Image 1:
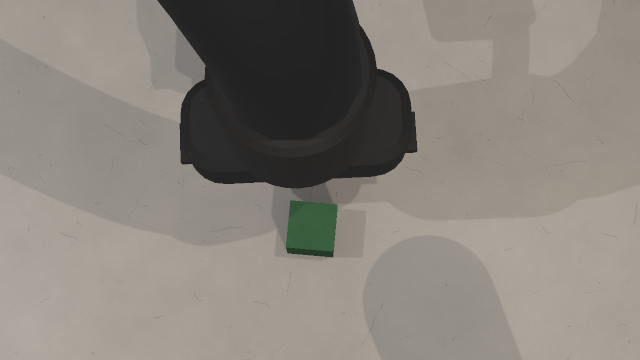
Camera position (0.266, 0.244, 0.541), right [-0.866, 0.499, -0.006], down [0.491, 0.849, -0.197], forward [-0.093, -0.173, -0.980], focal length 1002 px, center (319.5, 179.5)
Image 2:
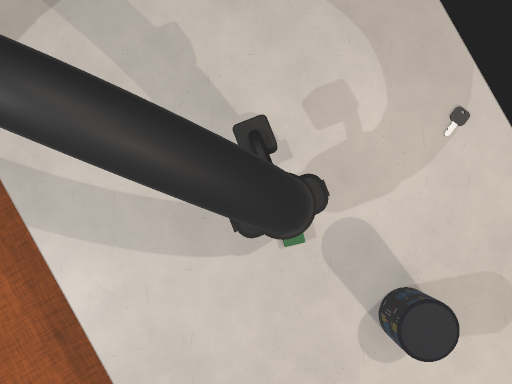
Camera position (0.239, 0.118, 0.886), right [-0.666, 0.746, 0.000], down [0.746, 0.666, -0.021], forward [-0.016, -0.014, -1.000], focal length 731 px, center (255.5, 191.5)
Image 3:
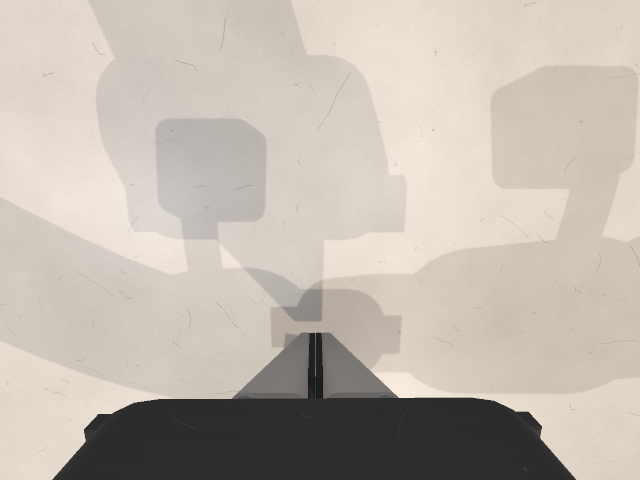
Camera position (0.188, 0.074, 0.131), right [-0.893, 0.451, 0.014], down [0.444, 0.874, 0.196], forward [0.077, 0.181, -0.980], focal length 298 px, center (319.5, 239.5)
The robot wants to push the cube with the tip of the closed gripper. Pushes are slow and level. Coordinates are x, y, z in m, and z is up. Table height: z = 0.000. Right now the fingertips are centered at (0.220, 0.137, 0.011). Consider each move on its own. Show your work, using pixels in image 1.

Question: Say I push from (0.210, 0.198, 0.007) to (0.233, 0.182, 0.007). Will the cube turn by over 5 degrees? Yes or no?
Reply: Center of mass: (312, 229)
Path: (373, 250) to (322, 246)
Looking along the push, its line passes 0.008 m left of the center of mass.
Pushing on the left turns it clockwise.
Answer: Yes

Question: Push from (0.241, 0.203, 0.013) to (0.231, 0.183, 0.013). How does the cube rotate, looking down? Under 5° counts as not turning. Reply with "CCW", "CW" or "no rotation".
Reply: Center of mass: (312, 229)
Path: (329, 287) to (325, 244)
Looking along the push, its line passes 0.007 m right of the center of mass.
Pushing on the right turns it counterclockwise.
Answer: CCW

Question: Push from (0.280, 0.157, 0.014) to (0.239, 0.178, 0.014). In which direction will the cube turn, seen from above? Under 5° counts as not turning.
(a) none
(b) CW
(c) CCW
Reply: Center of mass: (312, 229)
Path: (221, 247) to (308, 244)
Looking along the push, its line passes 0.008 m right of the center of mass.
Pushing on the right turns it counterclockwise.
Answer: c

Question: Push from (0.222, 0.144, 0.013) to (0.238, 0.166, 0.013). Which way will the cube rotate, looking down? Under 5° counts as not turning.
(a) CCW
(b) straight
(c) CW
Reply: Center of mass: (312, 229)
Path: (304, 174) to (299, 224)
Looking along the push, its line passes 0.007 m right of the center of mass.
Pushing on the right turns it counterclockwise.
Answer: a
